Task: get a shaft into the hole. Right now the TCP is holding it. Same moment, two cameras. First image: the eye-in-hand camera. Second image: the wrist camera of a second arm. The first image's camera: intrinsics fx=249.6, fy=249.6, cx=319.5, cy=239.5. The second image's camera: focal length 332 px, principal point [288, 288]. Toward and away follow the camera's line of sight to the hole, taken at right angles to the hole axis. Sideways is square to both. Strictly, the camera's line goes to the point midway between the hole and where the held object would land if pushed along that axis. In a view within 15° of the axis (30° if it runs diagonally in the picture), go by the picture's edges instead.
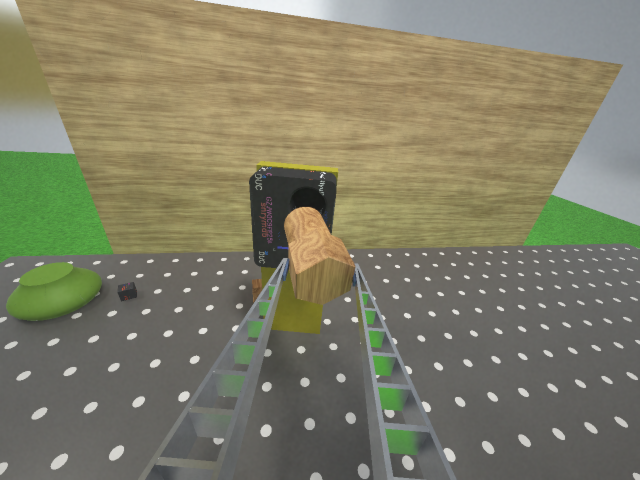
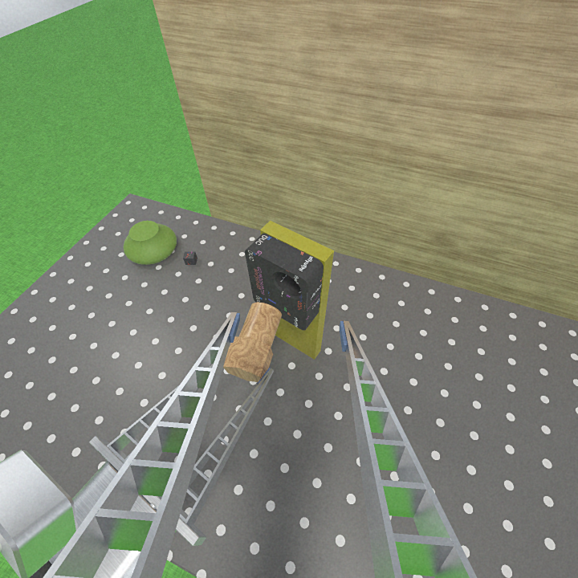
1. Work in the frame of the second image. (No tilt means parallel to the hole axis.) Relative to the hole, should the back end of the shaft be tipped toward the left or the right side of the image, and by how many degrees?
Toward the left side, 18.7 degrees
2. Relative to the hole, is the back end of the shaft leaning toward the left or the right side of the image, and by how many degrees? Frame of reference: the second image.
Toward the right side, 18.7 degrees
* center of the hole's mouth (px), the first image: [307, 206]
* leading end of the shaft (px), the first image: [303, 224]
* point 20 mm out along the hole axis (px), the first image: [305, 215]
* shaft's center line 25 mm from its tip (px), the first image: [310, 242]
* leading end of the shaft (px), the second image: [266, 310]
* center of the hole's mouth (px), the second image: [286, 285]
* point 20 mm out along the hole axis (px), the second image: [275, 299]
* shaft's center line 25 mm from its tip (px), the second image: [258, 333]
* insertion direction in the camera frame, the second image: [0.57, -0.67, 0.48]
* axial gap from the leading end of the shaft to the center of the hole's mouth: 35.1 mm
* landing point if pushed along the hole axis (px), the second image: [287, 286]
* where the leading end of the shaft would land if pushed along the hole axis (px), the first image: [307, 207]
